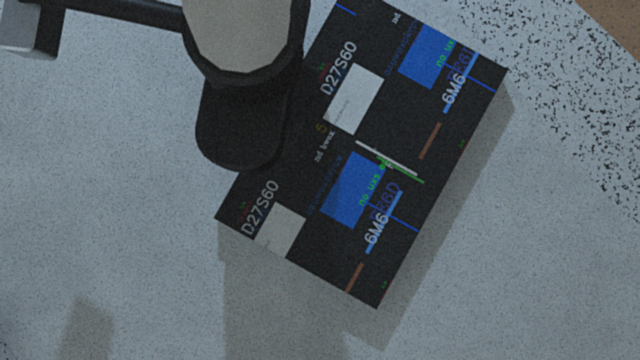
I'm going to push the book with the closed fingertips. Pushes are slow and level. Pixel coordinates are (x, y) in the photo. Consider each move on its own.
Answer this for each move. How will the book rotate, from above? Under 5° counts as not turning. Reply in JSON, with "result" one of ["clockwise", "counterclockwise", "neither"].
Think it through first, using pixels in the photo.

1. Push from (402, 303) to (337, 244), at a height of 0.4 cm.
Center of mass: (361, 144)
Looking along the push, its line passes 6.6 cm left of the center of mass.
Pushing on the left turns it clockwise.
Answer: {"result": "clockwise"}

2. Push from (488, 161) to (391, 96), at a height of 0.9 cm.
Center of mass: (361, 144)
Looking along the push, its line passes 4.3 cm right of the center of mass.
Pushing on the right turns it counterclockwise.
Answer: {"result": "counterclockwise"}

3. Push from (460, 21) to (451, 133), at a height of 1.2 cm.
Center of mass: (361, 144)
Looking along the push, its line passes 6.6 cm left of the center of mass.
Pushing on the left turns it clockwise.
Answer: {"result": "clockwise"}
